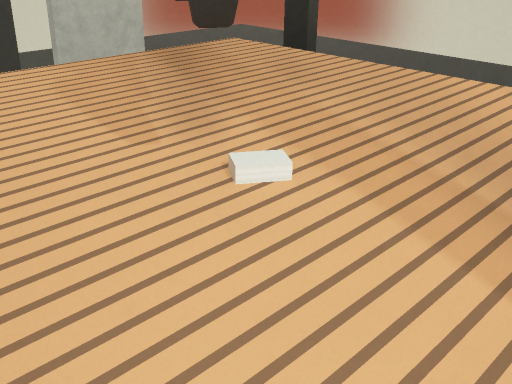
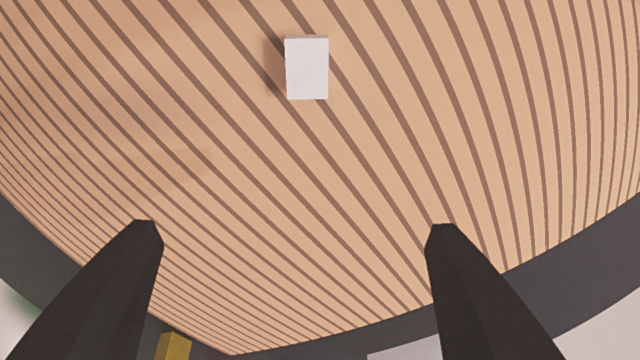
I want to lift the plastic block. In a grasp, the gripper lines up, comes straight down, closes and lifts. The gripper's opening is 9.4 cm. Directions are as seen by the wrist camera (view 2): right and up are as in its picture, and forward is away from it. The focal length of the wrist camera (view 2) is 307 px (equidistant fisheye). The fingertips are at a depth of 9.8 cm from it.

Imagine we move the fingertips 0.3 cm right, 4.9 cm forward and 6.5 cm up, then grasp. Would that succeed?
Yes

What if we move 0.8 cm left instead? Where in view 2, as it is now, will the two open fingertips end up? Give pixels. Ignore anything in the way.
[141, 230] and [406, 236]

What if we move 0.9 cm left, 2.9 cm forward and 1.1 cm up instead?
[171, 196] and [385, 198]

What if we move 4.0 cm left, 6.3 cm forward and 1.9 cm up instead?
[152, 179] and [312, 180]

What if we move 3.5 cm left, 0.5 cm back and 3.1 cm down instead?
[91, 302] and [324, 331]

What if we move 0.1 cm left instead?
[157, 231] and [426, 235]

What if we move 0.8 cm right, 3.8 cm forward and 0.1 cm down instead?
[213, 221] and [416, 222]

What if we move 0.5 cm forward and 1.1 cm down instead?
[167, 258] and [422, 262]

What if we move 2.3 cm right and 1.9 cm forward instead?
[233, 226] and [463, 225]
